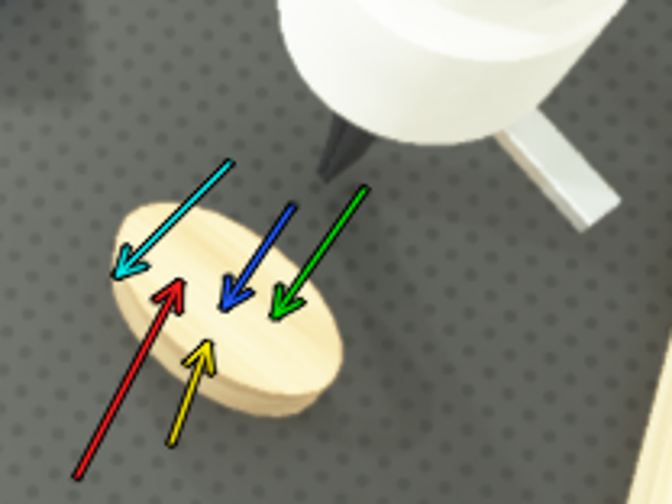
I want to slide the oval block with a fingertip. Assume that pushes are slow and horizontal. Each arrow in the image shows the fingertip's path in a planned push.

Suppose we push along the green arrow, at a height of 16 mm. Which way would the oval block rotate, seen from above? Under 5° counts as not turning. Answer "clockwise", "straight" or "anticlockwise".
clockwise
